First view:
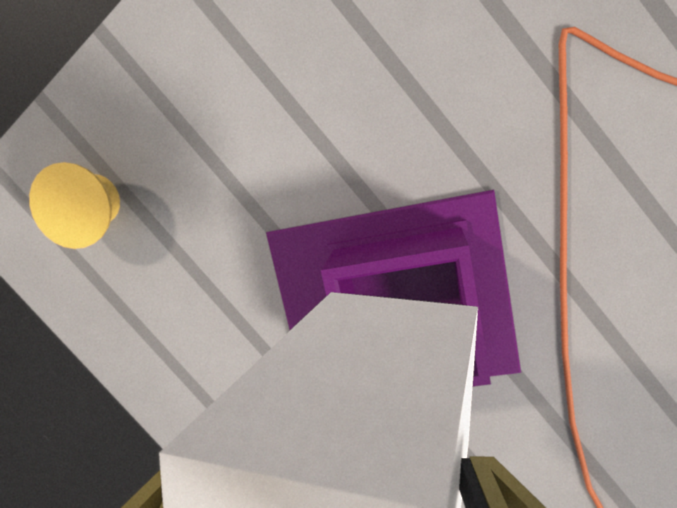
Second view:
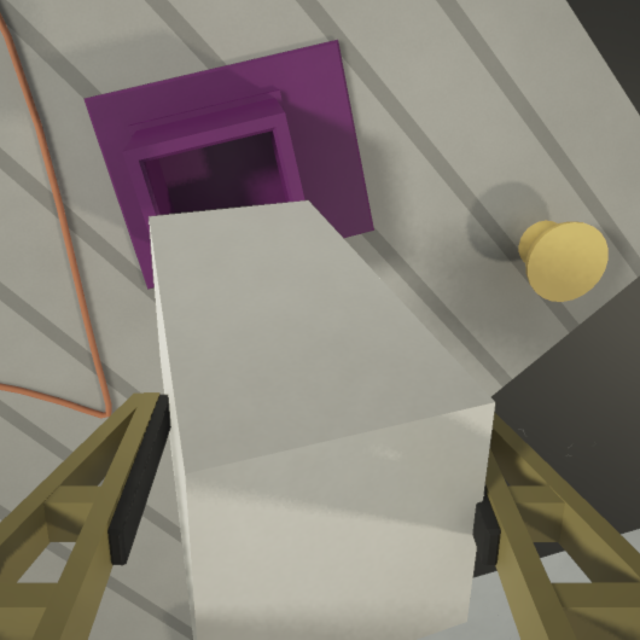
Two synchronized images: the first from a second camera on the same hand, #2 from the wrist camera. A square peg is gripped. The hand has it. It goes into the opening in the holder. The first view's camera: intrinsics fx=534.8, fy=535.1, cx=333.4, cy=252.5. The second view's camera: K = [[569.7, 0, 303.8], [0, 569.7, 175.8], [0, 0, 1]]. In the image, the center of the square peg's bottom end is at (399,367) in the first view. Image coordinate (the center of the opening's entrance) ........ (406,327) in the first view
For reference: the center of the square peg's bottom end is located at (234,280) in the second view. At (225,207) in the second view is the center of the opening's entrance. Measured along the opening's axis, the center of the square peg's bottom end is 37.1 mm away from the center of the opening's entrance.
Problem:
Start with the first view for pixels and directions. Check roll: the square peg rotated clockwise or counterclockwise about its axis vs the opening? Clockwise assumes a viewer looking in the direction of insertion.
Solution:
clockwise
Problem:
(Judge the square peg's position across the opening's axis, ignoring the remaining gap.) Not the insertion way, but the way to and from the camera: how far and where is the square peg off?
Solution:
4.4 mm too close to the camera
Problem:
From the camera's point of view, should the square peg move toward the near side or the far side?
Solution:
Toward the far side.
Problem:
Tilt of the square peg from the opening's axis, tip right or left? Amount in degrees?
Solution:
right, 9 degrees
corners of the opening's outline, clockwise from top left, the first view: (337,281), (456,262), (474,373), (360,387)
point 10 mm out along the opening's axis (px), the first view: (405,340)
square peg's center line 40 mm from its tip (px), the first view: (356,463)
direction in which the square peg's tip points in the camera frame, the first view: [0.30, -0.21, 0.93]
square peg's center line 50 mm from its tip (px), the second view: (298,436)
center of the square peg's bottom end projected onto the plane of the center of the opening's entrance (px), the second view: (230,221)
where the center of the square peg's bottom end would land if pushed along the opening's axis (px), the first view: (402,313)
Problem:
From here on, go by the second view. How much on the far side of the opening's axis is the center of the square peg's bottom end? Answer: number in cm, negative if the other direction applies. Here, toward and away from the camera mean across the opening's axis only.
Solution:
+0.45
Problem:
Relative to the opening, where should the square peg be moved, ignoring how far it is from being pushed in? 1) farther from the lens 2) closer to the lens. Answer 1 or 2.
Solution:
2
